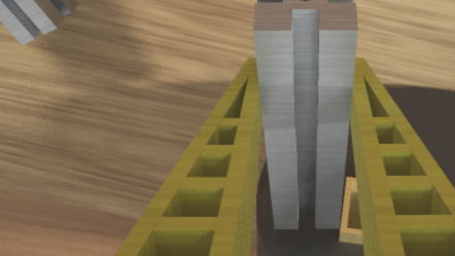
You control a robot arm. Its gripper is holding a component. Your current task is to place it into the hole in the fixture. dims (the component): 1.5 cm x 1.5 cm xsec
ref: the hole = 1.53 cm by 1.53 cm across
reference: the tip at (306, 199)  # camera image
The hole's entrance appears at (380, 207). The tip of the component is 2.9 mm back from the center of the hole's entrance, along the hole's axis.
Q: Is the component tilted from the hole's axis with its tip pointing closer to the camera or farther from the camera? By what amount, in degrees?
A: 17° farther

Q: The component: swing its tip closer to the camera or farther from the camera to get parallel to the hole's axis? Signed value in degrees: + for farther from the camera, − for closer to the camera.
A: -17

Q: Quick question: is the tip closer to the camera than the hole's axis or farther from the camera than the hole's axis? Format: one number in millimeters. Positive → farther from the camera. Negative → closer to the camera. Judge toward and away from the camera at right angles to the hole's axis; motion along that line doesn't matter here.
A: -2.9

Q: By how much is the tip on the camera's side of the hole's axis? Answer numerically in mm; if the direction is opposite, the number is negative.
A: +2.9

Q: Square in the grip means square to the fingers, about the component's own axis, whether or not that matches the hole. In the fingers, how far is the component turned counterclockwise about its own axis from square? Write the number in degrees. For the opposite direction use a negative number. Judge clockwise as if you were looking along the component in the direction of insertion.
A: 0

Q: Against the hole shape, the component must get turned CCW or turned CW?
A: CW

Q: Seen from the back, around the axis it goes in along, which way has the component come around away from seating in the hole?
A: Counterclockwise
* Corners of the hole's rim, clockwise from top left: (352, 181), (412, 189), (412, 236), (347, 227)
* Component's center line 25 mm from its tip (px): (306, 144)
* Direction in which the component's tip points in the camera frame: [-0.01, 0.59, 0.81]
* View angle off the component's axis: 27°
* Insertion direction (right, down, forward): [-0.04, 0.79, 0.61]
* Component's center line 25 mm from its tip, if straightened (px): (310, 119)
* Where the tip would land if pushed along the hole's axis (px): (306, 208)
